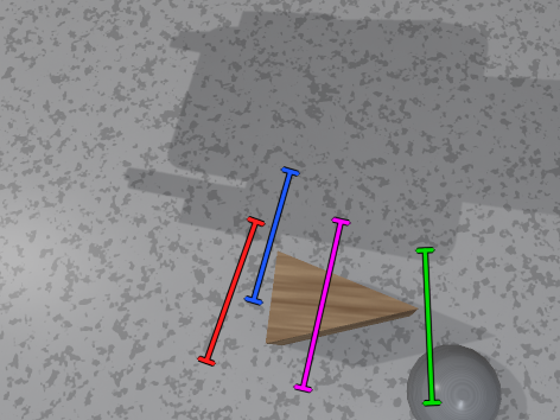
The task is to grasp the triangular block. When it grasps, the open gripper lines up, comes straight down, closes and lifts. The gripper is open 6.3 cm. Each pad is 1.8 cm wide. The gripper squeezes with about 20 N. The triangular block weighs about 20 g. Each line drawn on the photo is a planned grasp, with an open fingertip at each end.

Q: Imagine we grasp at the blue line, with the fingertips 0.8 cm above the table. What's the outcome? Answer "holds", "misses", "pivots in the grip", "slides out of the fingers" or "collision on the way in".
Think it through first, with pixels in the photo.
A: Open fingertips: [253, 300] and [290, 171]
Way in: clear.
Between the pads: nothing. They close 0.2 cm to the side of it.
Answer: misses
